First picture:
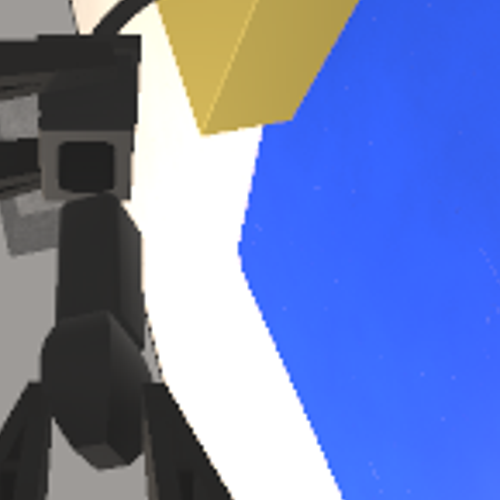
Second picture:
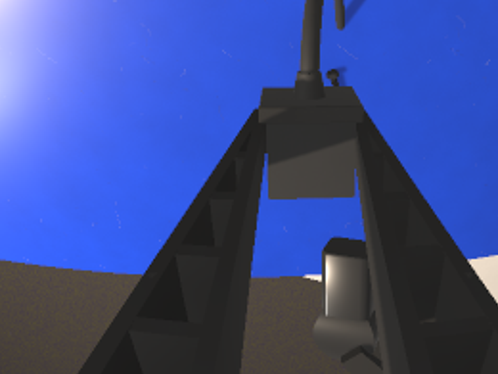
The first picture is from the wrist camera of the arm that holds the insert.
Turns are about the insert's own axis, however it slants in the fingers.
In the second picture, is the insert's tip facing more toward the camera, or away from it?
toward
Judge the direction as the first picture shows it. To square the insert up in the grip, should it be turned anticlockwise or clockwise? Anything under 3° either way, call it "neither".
clockwise
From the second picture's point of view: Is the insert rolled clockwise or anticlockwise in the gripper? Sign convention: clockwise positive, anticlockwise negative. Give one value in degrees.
23
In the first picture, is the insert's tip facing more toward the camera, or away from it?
away
